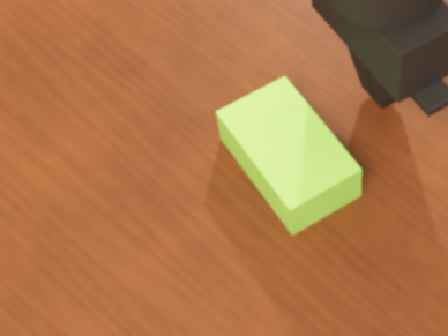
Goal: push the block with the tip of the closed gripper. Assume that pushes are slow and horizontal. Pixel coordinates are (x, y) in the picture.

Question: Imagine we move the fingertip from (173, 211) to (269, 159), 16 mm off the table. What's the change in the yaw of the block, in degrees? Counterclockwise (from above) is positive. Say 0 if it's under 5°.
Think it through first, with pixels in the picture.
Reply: In the picture, it goes mostly right.
The center of mass is at (288, 153).
The push's line passes through the center of mass.
Pushing right, through the center of mass, slides it with almost no turn.
Answer: 0
